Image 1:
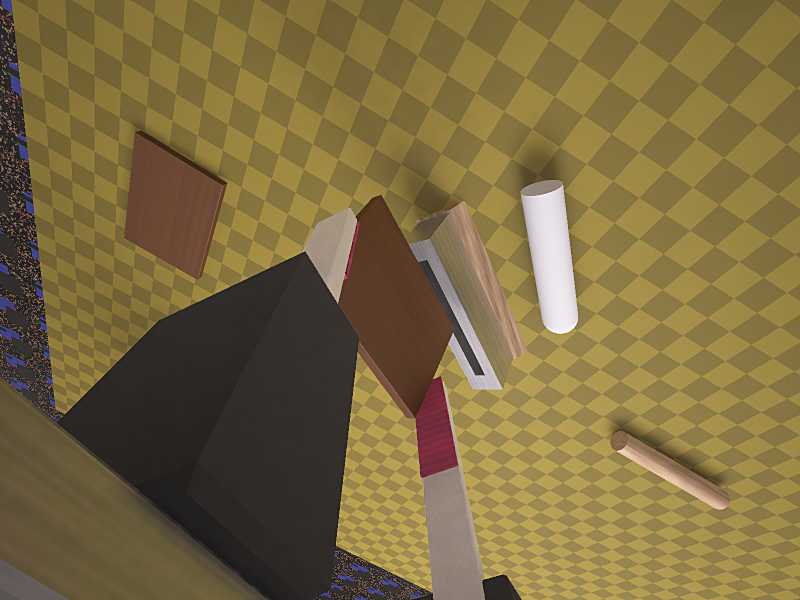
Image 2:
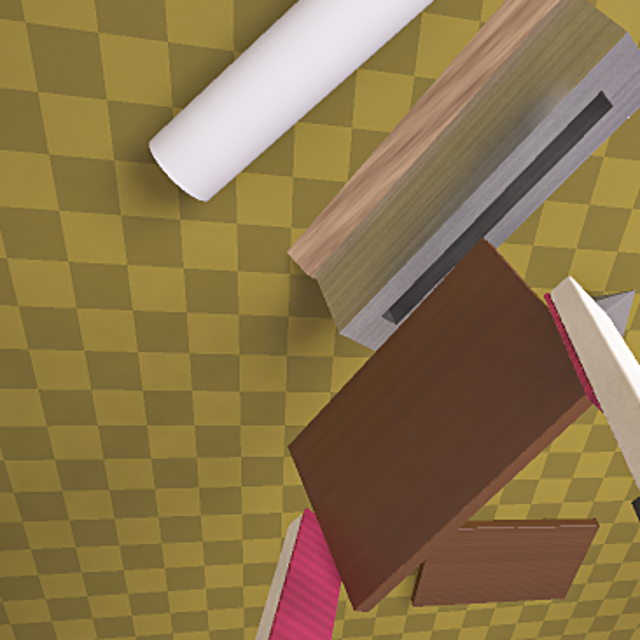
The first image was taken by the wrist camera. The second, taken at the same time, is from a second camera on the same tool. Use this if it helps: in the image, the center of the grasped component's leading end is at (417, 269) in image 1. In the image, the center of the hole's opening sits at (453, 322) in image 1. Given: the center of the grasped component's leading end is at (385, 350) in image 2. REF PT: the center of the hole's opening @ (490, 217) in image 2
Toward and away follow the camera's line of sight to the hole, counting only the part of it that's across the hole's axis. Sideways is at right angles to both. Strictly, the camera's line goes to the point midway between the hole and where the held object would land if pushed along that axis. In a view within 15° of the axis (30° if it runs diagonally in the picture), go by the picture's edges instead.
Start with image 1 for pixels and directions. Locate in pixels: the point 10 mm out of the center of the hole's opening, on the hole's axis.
(445, 337)

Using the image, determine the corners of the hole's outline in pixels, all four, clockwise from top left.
(416, 262), (427, 259), (485, 375), (475, 375)

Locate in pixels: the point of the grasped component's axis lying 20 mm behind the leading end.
(397, 303)

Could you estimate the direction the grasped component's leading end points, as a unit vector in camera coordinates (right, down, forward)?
[0.40, -0.66, 0.64]

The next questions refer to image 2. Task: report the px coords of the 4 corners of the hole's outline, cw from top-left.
(601, 90), (613, 106), (396, 325), (380, 316)

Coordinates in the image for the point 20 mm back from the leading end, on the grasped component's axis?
(421, 410)

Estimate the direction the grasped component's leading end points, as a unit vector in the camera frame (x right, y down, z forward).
[-0.43, -0.66, 0.61]

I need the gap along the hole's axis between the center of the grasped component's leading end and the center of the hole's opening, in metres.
0.010

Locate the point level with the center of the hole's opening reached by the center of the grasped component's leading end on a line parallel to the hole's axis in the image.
(371, 320)

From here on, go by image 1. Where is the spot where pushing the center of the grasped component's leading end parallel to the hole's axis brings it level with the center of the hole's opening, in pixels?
(427, 255)

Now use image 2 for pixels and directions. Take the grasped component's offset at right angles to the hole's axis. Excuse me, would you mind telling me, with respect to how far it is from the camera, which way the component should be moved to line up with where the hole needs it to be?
Nearer the camera

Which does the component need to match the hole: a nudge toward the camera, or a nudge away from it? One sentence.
It needs a nudge toward the camera.

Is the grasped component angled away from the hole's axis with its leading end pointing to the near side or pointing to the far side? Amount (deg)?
1.2° to the far side

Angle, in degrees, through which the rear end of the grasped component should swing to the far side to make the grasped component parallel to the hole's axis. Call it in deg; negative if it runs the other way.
1.2

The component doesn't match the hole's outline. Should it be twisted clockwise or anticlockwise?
anticlockwise

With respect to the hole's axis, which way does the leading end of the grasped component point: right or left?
Left
